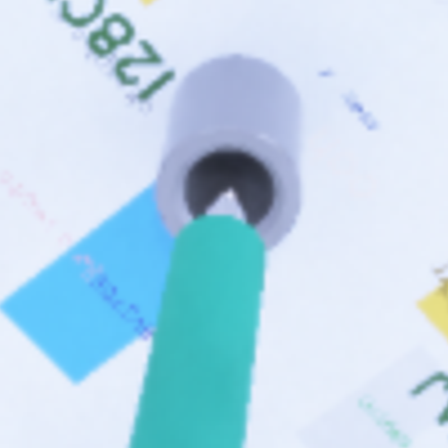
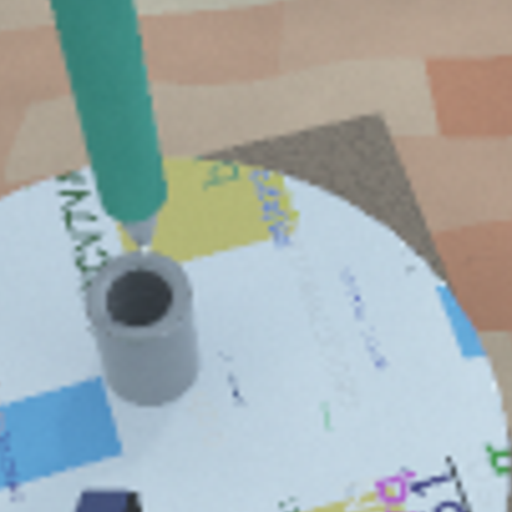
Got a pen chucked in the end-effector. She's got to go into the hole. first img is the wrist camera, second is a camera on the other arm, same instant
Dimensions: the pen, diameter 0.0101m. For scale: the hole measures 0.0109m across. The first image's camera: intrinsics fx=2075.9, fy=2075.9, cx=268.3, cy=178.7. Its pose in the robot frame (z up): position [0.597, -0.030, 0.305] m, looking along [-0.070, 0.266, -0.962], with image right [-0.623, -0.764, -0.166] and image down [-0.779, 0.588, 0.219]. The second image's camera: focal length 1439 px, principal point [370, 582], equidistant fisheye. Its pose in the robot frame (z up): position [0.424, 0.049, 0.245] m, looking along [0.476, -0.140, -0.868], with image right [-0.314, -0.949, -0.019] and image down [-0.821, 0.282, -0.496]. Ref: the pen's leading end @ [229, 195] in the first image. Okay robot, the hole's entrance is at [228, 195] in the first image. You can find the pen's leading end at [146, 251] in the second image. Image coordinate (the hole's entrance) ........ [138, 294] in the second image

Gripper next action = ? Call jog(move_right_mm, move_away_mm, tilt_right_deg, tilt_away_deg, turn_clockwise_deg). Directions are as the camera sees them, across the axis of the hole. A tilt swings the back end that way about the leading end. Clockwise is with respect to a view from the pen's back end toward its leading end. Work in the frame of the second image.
jog(-2.5, -2.7, 1, -1, 0)
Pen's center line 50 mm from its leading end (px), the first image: [192, 413]
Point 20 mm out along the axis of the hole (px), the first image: [221, 268]
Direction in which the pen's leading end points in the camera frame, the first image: [0.05, -0.39, 0.92]
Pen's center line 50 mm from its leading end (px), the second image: [103, 54]
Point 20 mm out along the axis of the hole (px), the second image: [125, 231]
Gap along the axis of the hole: 8.4 mm
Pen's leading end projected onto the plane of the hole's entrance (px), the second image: [150, 277]
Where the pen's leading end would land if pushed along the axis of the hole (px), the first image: [232, 166]

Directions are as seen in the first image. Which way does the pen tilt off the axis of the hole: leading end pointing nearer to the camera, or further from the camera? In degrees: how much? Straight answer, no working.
0°
